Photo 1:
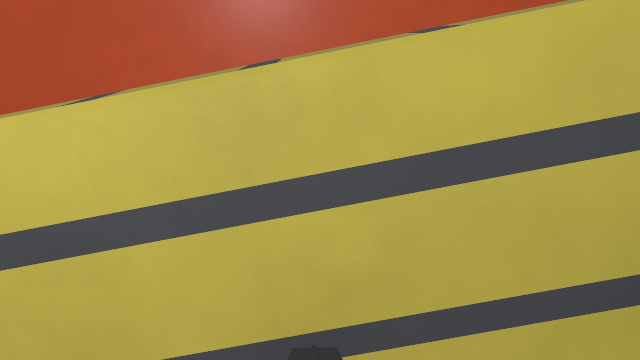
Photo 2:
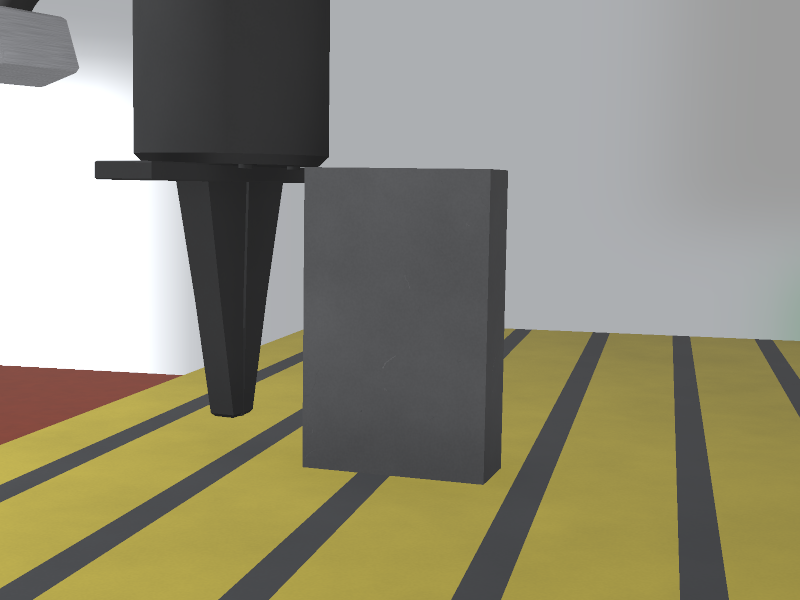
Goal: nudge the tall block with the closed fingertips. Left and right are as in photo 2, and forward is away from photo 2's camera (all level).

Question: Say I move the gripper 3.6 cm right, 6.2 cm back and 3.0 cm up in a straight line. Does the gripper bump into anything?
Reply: Yes.
